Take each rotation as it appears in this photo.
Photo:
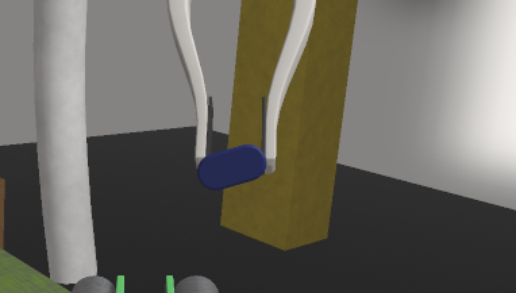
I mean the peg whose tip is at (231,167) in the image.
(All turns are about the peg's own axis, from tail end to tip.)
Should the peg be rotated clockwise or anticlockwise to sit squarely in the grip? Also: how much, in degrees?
clockwise, 17 degrees
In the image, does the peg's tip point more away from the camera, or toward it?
toward
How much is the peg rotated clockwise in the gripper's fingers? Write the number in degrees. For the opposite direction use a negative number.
-17
